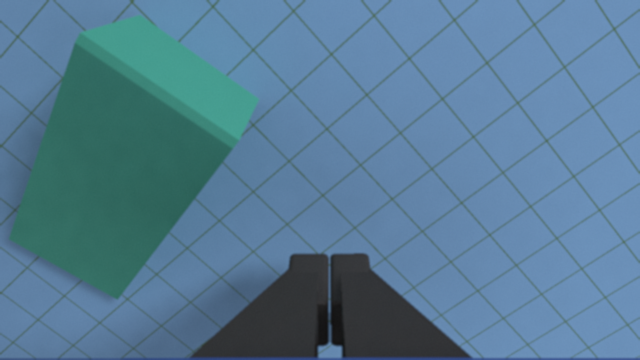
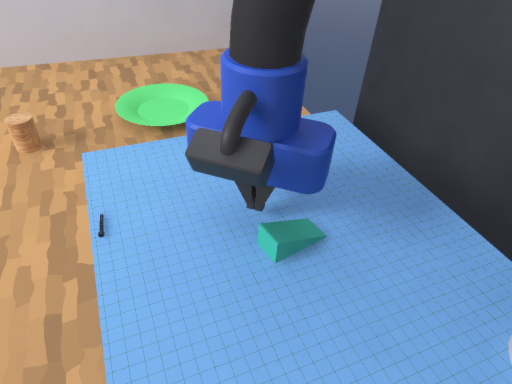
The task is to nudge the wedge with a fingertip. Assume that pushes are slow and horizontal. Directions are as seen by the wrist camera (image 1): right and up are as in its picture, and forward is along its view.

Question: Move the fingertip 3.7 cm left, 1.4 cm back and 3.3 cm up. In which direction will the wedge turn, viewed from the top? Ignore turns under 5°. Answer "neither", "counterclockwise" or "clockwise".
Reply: counterclockwise

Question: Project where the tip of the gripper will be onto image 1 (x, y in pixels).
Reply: [154, 125]
